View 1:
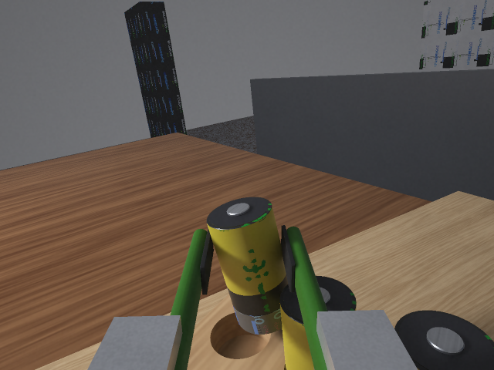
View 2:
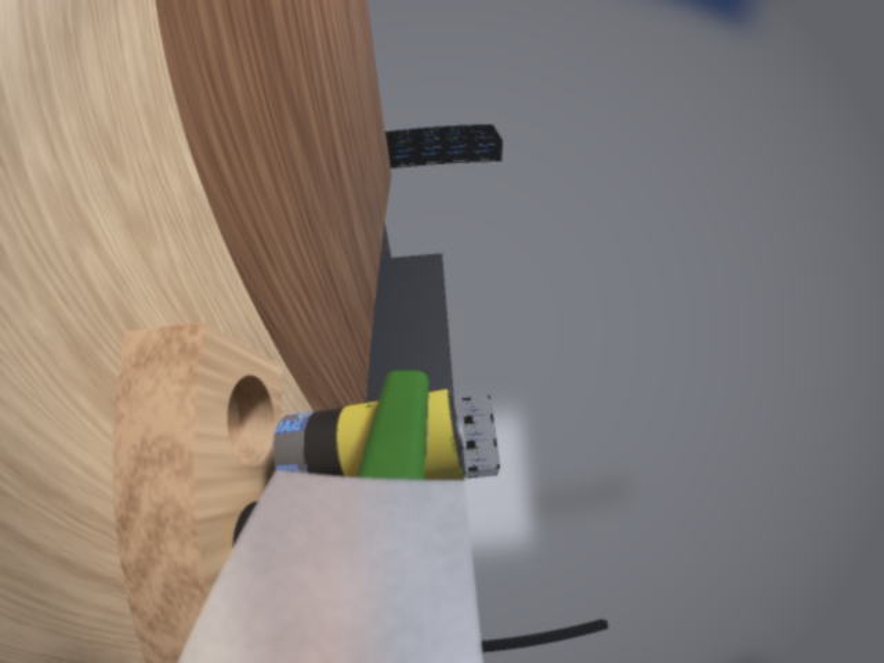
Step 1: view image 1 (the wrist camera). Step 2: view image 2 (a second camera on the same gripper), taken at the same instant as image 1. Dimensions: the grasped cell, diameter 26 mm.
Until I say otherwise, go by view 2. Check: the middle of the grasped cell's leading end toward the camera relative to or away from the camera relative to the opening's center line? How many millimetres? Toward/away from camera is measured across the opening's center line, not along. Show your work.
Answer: View 2: tip at [295, 456], opening at [253, 420]
View 1: tip at [266, 311], opening at [240, 333]
Let g be the gap along the axis, d the offset away from view 2's camera, and s the offset downward in view 2
s ≈ 10.6 mm
In view 2 it looks 12.8 mm out along the axis: 0.85 g + 0.53 d - 0.03 s = 12.8
In view 1 it looks 12.5 mm across the axis (right is positive): 0.66 d + 0.75 s = 12.5
Solving: g = 11.1 mm, d = 6.9 mm
Final answer: away, 6.9 mm
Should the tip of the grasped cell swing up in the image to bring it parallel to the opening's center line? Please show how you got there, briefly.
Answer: Tip at [295, 456]
50 mm back along its center line: [458, 435]
If it were straight, that would be at [460, 452]
The difference has a component of 17.9 px up in the image
At about 3.53 px/mm, that's 17.9 / 3.53 = 5.1 mm
Its tail end leans asin(5.1 / 50) = 6° that way, so its tip points down in the image
Final answer: yes
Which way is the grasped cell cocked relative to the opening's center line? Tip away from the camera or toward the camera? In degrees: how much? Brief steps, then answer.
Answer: If it were straight, the grasped cell would be seen about 64° from end-on
It's seen about 60° from end-on
Its tail end leans 64 - 60 = 4° toward the camera, so its tip points away from the camera
Final answer: away, 4 degrees
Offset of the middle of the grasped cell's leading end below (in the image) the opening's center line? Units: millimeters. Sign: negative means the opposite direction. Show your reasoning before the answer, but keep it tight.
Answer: Tip at [295, 456], opening at [253, 420]
Gap along the axis ≈ 11.2 mm
Pushed straight in, it lands at [264, 454]
Its miss has a component of 33.9 px down in the image
Scale that way ≈ 3.21 px/mm
Offset = 33.9 / 3.21 = 10.6 mm
Final answer: 10.6
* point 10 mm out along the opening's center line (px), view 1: [237, 315]
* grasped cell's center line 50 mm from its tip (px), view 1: [238, 211]
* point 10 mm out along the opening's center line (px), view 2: [281, 420]
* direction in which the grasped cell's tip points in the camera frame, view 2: [-0.98, 0.19, 0.05]
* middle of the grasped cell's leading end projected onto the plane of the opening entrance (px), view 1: [268, 331]
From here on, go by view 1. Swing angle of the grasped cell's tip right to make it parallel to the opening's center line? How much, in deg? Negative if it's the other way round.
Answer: -7
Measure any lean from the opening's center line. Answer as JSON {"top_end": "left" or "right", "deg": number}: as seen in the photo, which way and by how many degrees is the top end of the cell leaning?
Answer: {"top_end": "left", "deg": 7}
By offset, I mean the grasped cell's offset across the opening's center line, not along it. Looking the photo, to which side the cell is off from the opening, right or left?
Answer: Right
